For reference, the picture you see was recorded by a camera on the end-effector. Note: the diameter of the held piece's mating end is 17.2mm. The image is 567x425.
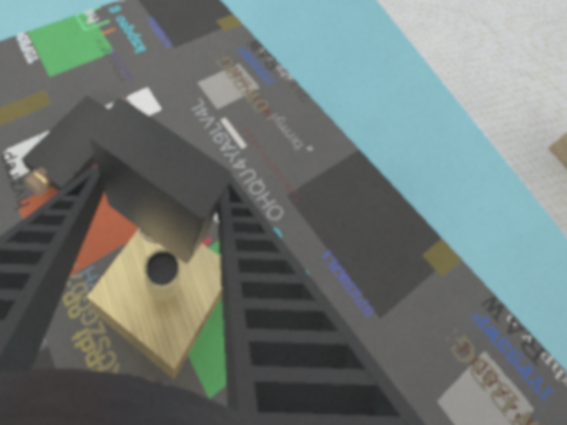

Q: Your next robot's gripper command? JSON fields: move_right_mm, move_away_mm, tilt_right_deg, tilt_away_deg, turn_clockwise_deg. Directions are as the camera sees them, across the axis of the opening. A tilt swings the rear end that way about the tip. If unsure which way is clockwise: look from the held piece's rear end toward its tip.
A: {"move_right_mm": 1.6, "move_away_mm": -0.3, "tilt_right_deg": -1, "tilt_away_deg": 8, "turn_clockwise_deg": 0}
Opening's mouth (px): (162, 267)
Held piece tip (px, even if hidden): (156, 223)
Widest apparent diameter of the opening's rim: 35 px
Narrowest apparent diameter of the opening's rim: 32 px
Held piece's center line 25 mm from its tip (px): (157, 207)
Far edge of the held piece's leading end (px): (156, 204)
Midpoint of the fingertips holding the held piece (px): (160, 182)
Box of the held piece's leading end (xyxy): [138, 204, 175, 243]
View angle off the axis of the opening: 16 degrees
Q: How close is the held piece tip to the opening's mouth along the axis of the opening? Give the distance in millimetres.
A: Unclear at this size: probably 56 to 84 mm. A closer look would settle it.
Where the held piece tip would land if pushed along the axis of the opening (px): (159, 267)
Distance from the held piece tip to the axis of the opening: 2 mm
